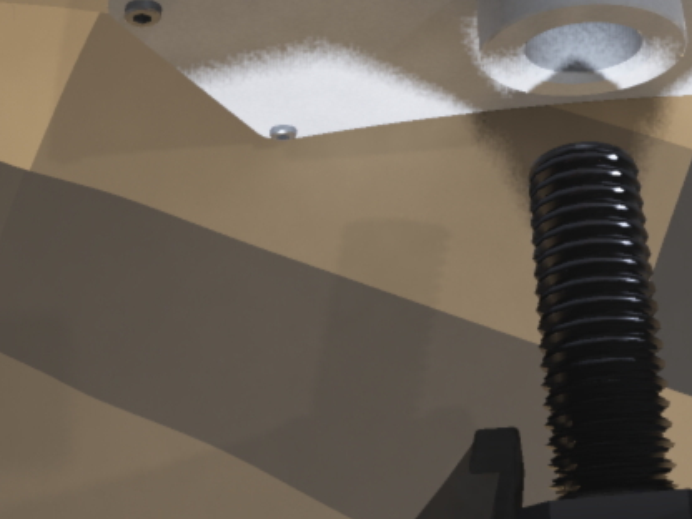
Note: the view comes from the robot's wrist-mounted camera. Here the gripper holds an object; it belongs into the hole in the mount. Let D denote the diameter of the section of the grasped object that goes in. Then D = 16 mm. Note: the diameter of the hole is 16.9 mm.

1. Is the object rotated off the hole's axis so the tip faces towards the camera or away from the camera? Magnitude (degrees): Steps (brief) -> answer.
If it were straight, the object would be seen about 73° from end-on
It's seen about 58° from end-on
Its rear end leans 73 - 58 = 15° towards the camera, so its tip points away from the camera
So: Away, 15°
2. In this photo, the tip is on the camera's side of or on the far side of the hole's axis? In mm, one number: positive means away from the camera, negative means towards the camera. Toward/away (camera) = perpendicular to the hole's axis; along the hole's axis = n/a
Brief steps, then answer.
Tip at (582, 170), hole at (584, 55)
Gap along the axis ≈ 16.0 mm
Pushed straight in, it lands at (571, 69)
Its miss has a component of 12.5 px away from the camera
Scale that way ≈ 2.96 px/mm
Offset = 12.5 / 2.96 = 4.2 mm
So: +4.2
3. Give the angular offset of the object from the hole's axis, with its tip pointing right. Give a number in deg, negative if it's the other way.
-1
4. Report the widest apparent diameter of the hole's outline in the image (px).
119 px
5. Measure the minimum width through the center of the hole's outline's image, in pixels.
52 px
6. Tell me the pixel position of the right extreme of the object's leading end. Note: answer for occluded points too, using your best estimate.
(632, 164)
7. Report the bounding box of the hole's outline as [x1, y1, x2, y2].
[525, 27, 643, 80]
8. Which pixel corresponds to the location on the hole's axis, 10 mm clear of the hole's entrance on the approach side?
(591, 119)
